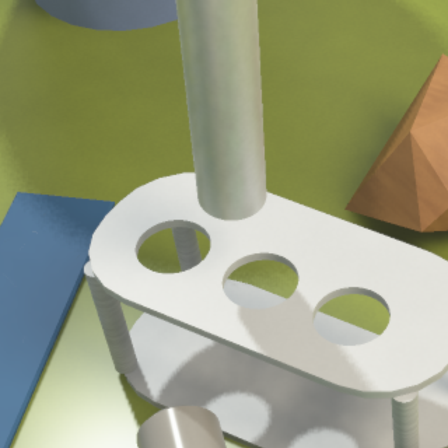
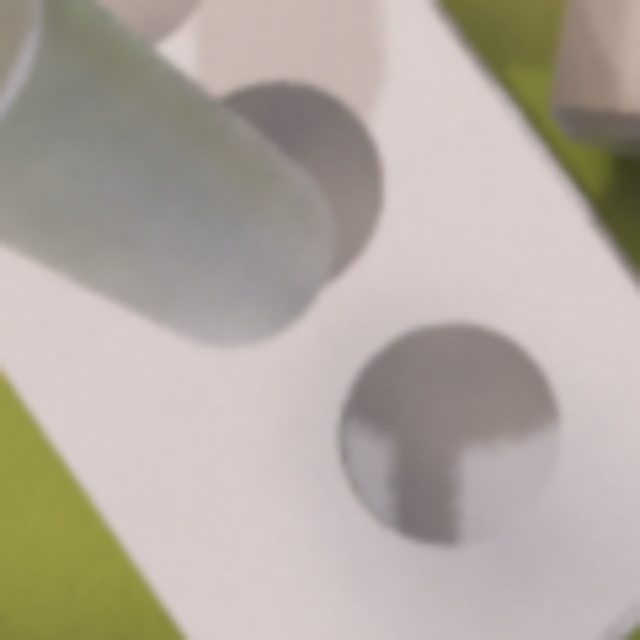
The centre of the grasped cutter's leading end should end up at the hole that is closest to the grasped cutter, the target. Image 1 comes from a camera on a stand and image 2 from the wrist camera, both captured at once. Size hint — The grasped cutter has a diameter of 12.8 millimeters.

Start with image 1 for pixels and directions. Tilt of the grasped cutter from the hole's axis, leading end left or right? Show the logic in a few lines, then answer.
Leading end at [232, 199]
30 mm back along its center line: [223, 80]
If it were straight, that would be at [210, 74]
The difference has a component of 11.8 px right
At about 5.92 px/mm, that's 11.8 / 5.92 = 2.0 mm
Its back end leans asin(2.0 / 30) = 4° that way, so its leading end points left
=> left
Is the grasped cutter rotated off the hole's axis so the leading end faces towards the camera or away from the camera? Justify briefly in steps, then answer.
If it were straight, the grasped cutter would be seen about 47° from end-on
It's seen about 43° from end-on
Its back end leans 47 - 43 = 4° towards the camera, so its leading end points away from the camera
=> away
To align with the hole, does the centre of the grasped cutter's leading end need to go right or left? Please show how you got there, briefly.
Leading end at [232, 199], hole at [260, 280]
Gap along the axis ≈ 17.8 mm
Pushed straight in, it lands at [244, 263]
Its miss has a component of 13.4 px left
Scale that way ≈ 5.1 px/mm
Offset = 13.4 / 5.1 = 2.6 mm
=> right
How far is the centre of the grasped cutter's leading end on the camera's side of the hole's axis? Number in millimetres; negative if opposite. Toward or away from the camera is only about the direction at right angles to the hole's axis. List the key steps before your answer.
Image 1: leading end at [232, 199], hole at [260, 280]
Image 2: leading end at [238, 249], hole at [275, 189]
Let g be the gap along the axis, d the offset away from image 1's camera, and s the offset to the right in image 1
s ≈ -2.6 mm
In image 1 it looks 15.9 mm out along the axis: 0.68 g + 0.73 d + 0.01 s = 15.9
In image 2 it looks 4.4 mm across the axis (down is positive): 0.97 d + 0.24 s = 4.4
Solving: g = 17.9 mm, d = 5.2 mm
=> -5.2
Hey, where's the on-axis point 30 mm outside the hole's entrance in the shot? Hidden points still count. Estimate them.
[241, 168]
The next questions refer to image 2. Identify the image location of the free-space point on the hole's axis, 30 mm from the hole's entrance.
[175, 136]
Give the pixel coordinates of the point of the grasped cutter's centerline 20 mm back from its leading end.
[147, 190]
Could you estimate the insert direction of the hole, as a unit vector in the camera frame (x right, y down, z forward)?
[0.03, 0.18, 0.98]
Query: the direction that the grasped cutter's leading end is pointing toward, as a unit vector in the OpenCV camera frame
[0.07, 0.25, 0.96]
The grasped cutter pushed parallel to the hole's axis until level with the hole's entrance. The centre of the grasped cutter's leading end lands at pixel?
[292, 271]
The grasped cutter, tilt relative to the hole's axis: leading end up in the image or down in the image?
down
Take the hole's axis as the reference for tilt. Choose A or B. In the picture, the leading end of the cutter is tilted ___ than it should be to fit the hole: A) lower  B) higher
A
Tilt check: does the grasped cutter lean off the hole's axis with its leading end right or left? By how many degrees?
3° right
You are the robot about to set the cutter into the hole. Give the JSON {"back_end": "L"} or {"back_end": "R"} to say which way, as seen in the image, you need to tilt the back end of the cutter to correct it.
{"back_end": "R"}
